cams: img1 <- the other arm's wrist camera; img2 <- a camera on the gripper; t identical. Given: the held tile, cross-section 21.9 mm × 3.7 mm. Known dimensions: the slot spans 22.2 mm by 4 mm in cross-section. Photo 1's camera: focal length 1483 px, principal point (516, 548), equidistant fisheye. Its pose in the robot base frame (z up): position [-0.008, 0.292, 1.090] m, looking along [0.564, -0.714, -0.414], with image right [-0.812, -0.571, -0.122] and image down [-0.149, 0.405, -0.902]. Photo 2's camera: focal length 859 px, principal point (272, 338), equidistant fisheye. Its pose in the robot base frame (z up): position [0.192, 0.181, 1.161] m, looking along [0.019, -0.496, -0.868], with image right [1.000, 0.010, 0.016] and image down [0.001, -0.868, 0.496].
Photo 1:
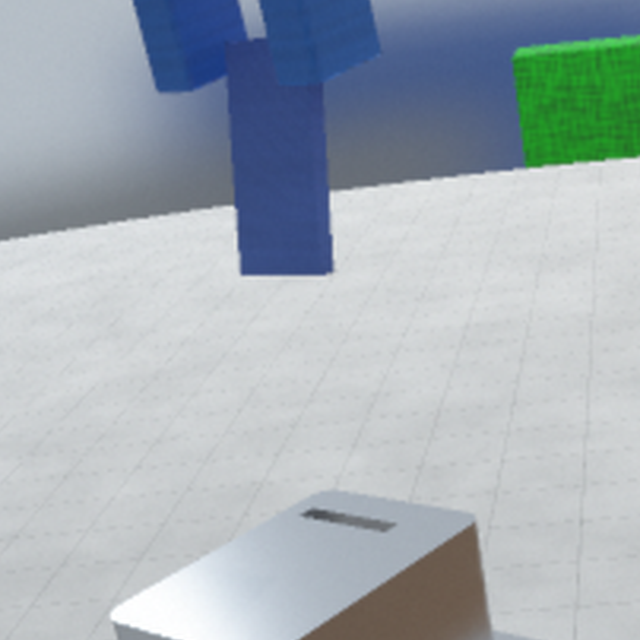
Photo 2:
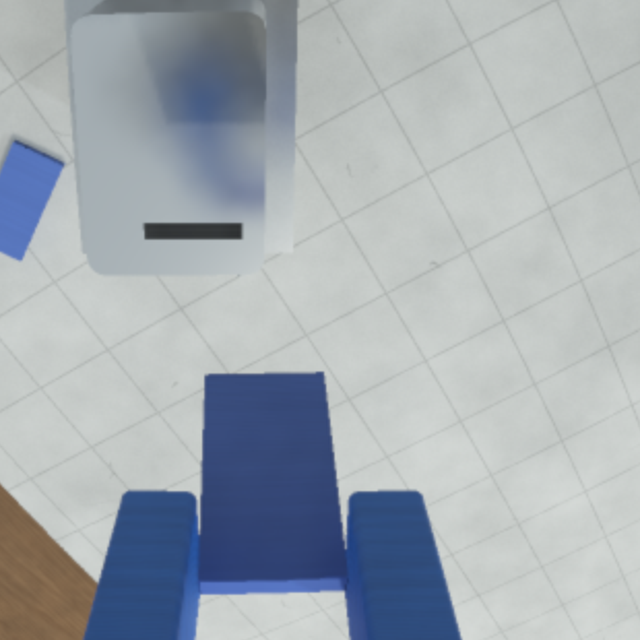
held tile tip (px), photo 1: (286, 274)
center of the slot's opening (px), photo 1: (347, 519)
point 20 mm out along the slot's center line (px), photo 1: (329, 422)
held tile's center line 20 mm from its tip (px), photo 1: (279, 171)
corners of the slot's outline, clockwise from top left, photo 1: (298, 516), (312, 508), (398, 523), (385, 532)
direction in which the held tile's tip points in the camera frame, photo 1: [0.05, 0.96, 0.28]
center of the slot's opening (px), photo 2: (193, 231)
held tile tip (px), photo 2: (264, 379)
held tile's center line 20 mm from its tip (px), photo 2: (267, 459)
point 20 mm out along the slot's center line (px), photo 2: (186, 268)
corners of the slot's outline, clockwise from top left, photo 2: (143, 223), (242, 222), (242, 239), (144, 239)
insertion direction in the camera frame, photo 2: [-0.02, -0.50, 0.87]
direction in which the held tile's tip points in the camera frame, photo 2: [-0.04, -0.63, 0.78]
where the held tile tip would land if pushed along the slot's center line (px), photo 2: (263, 274)
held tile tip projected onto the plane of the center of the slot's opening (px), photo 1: (324, 488)

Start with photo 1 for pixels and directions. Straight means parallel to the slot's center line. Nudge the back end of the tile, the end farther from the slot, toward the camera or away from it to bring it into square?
Toward the camera

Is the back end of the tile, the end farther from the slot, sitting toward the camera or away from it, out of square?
Away from it

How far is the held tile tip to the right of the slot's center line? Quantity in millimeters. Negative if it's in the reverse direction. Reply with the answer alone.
-3.3

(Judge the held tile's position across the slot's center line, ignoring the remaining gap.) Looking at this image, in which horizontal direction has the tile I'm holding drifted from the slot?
To the left.

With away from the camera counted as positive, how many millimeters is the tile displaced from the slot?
18.9 mm

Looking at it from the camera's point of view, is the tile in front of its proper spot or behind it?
behind

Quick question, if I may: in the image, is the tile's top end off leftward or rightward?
It is off 6° rightward.

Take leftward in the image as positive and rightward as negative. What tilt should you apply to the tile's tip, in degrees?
-6°

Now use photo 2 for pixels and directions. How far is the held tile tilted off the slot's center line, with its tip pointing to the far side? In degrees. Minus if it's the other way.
-9

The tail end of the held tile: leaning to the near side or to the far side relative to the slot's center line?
far side
